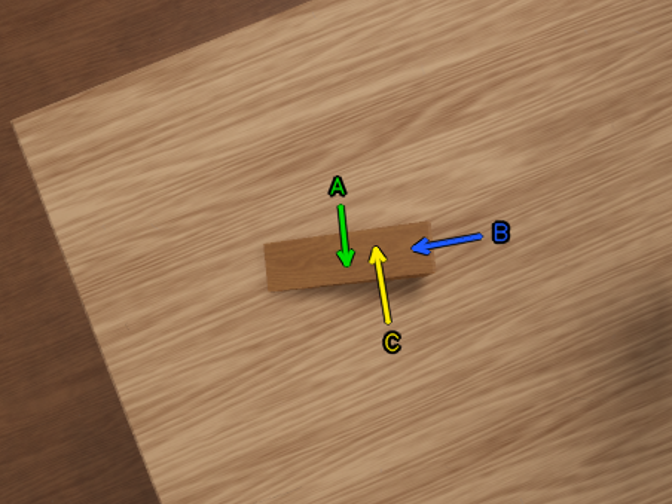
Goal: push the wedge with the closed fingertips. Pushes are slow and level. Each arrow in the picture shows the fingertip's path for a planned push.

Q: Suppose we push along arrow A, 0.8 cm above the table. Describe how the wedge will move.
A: It slides, and turns counterclockwise by about 35° (seen from above).
